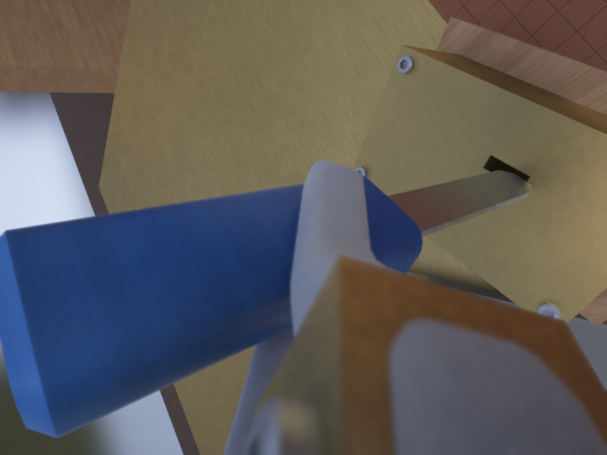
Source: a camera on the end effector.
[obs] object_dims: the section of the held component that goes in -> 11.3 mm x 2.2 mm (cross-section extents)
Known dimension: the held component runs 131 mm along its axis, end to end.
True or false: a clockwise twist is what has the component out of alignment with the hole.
True
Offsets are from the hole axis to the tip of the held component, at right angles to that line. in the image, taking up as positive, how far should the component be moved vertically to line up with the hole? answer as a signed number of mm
+4.5 mm
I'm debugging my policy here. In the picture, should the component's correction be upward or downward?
Upward
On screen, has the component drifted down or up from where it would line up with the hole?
Down
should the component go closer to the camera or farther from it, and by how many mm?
farther from the camera, 3.7 mm
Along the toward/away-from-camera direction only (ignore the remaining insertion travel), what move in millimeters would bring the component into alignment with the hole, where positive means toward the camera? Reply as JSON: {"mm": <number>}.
{"mm": -3.7}
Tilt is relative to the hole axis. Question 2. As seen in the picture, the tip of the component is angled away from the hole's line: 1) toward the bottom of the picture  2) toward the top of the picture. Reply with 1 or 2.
1
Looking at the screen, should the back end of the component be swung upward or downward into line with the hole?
downward
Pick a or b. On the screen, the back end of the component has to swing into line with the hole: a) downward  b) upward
a
